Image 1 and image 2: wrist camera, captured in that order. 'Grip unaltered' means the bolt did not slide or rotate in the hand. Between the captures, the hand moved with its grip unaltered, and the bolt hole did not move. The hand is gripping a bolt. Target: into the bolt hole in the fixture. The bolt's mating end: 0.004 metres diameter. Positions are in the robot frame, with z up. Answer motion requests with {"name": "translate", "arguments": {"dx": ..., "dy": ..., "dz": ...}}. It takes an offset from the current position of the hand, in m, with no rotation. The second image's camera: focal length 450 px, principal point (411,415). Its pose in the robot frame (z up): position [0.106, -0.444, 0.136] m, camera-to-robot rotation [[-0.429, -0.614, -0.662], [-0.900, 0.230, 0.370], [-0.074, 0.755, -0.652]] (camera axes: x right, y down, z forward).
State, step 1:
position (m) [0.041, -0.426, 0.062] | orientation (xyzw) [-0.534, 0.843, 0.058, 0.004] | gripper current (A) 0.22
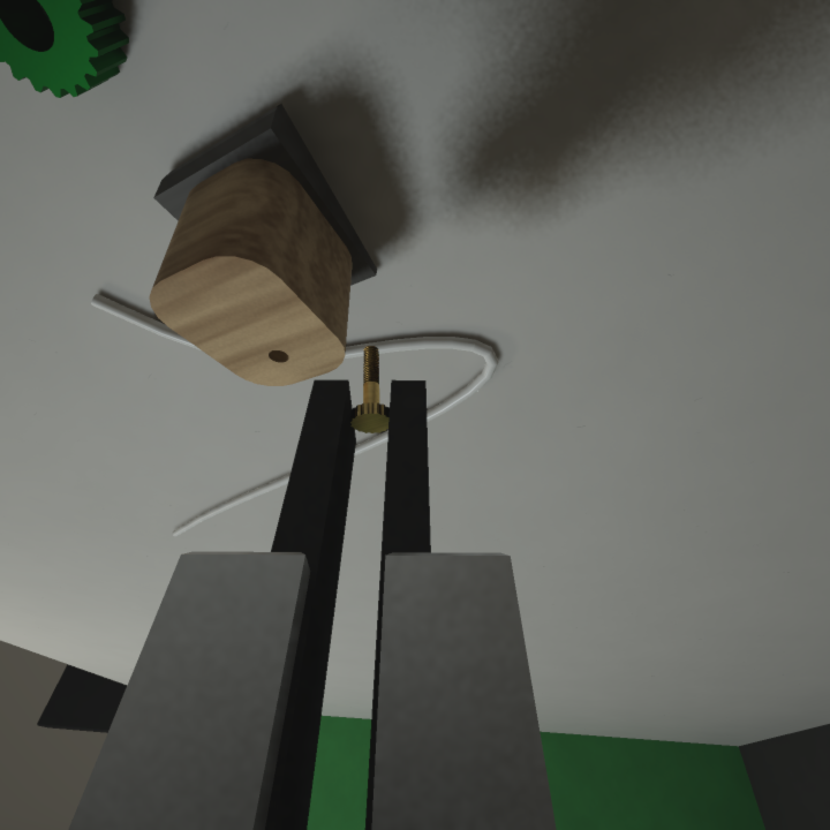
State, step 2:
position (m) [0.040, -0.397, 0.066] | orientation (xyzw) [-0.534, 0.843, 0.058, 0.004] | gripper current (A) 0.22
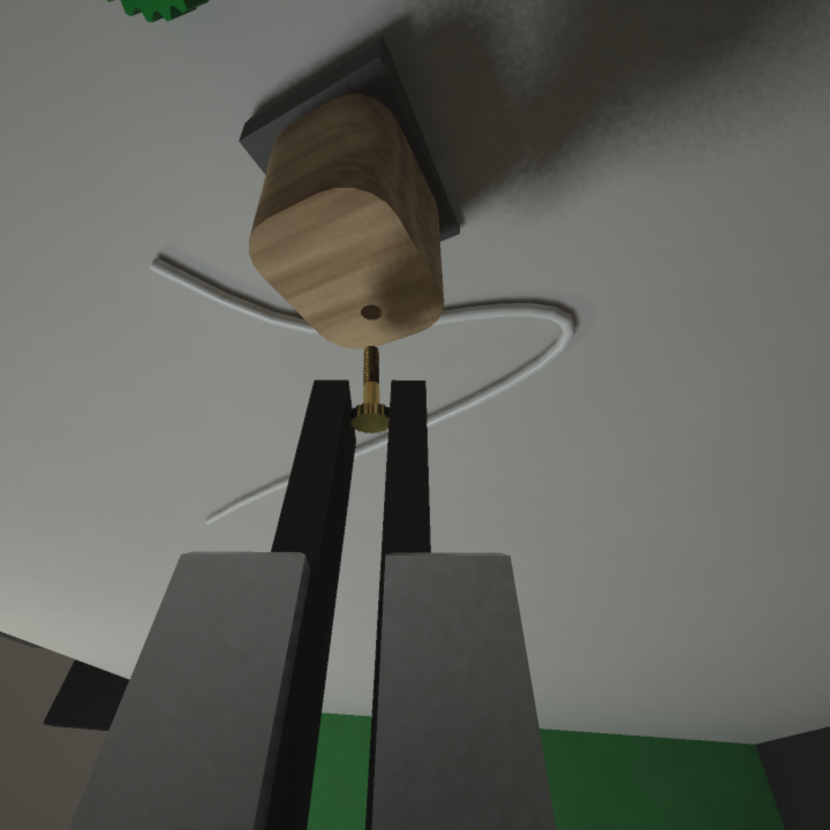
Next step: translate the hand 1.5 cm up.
{"name": "translate", "arguments": {"dx": 0.000, "dy": 0.000, "dz": 0.015}}
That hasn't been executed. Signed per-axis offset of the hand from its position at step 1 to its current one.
[-0.001, 0.029, 0.004]
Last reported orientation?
[-0.534, 0.843, 0.058, 0.004]
